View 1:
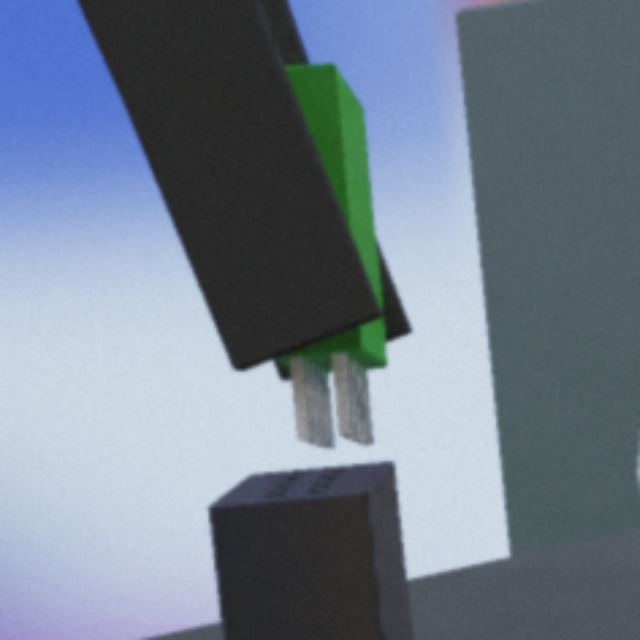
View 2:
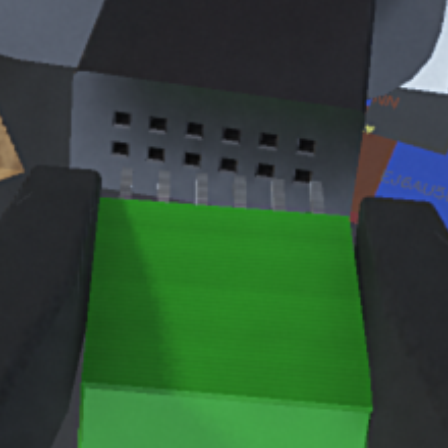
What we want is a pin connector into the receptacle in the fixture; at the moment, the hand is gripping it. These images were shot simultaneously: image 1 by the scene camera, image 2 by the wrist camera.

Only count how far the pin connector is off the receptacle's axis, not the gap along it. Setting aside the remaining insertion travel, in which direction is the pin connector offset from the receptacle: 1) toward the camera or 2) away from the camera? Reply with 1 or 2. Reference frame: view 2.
2
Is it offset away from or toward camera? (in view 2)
Away
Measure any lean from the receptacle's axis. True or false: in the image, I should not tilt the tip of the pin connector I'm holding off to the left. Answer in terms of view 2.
True
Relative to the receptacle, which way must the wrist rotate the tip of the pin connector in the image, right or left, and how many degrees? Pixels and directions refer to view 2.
Right, 8 degrees
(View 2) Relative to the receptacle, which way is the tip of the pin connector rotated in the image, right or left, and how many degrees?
Left, 8 degrees
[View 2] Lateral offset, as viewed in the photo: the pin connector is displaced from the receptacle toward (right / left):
Right
